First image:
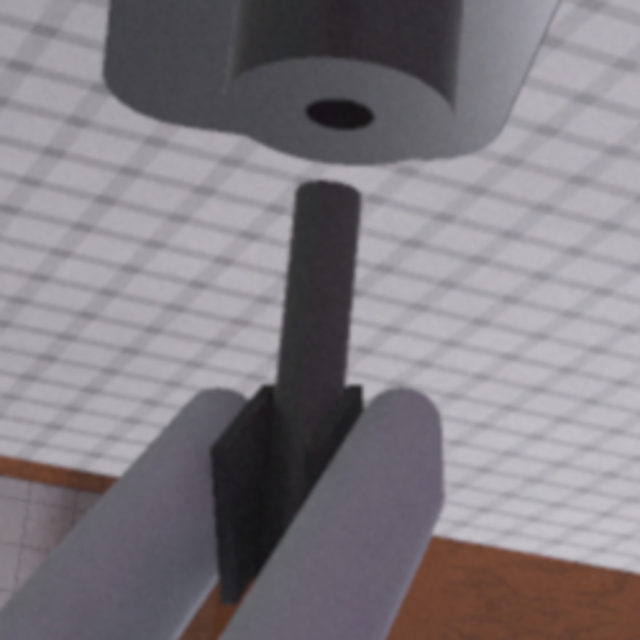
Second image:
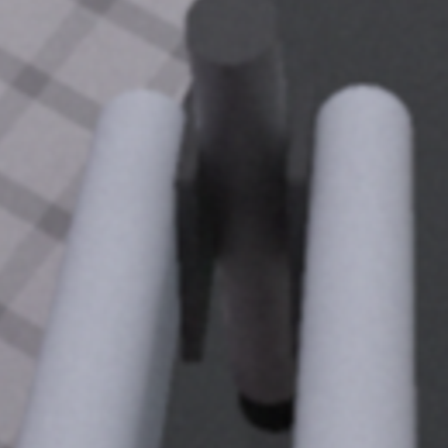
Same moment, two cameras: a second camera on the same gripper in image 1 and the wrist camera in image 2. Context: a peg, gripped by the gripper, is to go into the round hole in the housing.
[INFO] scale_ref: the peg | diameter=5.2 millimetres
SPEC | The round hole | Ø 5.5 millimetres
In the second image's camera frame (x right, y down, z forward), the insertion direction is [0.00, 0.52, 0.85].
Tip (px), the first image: (328, 194)
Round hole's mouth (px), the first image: (340, 114)
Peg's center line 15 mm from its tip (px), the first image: (311, 374)
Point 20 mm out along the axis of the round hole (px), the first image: (317, 347)
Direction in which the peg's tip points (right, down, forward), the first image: [0.00, -0.91, 0.42]
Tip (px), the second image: (270, 367)
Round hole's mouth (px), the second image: (276, 397)
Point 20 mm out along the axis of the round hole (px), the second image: (262, 266)
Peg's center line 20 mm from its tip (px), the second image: (254, 228)
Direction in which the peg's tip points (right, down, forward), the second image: [0.00, 0.52, 0.85]
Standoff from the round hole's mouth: 8 mm
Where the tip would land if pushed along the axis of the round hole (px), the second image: (275, 415)
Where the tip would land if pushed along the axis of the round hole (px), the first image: (337, 106)

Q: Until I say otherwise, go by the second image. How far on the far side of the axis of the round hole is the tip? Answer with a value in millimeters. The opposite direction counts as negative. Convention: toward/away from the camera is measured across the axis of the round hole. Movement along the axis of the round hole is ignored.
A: -1

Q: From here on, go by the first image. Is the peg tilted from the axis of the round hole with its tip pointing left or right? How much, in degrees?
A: 0°
